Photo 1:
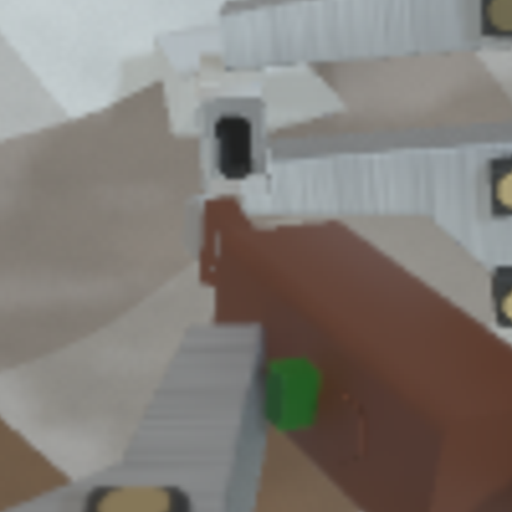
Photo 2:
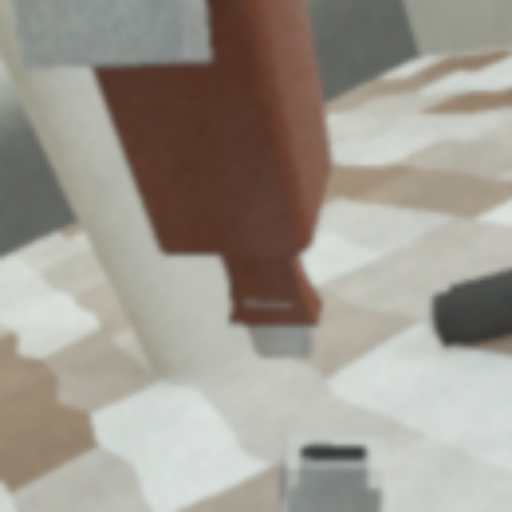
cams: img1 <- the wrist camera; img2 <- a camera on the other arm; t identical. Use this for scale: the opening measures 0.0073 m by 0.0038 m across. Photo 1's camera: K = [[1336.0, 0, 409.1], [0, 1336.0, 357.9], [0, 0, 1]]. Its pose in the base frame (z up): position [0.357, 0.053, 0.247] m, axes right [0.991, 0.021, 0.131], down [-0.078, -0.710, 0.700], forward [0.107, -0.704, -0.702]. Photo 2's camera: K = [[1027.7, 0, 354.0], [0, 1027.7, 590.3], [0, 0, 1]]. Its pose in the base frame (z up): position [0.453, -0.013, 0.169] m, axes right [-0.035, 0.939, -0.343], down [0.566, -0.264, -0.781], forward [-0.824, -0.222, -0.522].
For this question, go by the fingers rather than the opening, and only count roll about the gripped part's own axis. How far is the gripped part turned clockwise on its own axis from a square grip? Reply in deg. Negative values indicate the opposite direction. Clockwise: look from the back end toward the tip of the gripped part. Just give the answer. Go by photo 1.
10

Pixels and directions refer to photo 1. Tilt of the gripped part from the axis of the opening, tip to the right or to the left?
left

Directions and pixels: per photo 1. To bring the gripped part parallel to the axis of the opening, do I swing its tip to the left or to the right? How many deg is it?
right, 26°

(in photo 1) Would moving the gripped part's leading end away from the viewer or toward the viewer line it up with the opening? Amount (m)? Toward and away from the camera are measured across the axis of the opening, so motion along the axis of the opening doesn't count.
toward, 0.0056 m

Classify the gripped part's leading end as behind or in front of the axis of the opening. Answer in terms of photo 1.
behind

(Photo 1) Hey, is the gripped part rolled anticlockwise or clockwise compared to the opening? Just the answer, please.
clockwise

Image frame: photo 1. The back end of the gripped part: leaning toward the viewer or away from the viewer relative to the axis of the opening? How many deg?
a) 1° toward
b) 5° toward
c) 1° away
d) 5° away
d

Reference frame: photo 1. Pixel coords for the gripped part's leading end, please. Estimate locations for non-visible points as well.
(195, 222)

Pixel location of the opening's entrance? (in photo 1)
(234, 147)

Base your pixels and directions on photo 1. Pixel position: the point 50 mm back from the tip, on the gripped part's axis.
(469, 456)

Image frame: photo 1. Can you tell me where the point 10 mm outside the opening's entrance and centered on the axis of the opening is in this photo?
(235, 173)

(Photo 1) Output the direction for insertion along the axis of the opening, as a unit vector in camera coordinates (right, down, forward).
[-0.13, -0.41, 0.90]

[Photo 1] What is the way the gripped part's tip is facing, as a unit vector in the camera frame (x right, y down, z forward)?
[-0.54, -0.44, 0.71]

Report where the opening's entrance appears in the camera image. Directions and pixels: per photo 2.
(333, 452)

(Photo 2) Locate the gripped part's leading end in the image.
(285, 348)

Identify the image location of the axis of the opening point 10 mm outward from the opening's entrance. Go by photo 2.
(332, 362)

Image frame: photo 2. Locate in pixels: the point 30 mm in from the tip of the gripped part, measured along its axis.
(215, 83)

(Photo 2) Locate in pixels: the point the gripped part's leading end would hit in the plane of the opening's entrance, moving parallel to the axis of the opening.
(288, 432)

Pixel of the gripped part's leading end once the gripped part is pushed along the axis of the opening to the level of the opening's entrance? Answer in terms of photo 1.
(196, 194)
